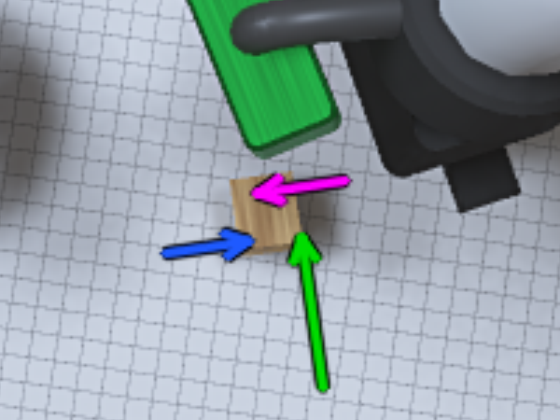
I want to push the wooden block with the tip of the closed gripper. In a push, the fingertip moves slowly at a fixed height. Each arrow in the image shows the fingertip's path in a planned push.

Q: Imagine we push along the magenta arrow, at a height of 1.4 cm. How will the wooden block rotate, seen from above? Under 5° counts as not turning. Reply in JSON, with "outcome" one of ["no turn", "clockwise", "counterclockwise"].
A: {"outcome": "counterclockwise"}
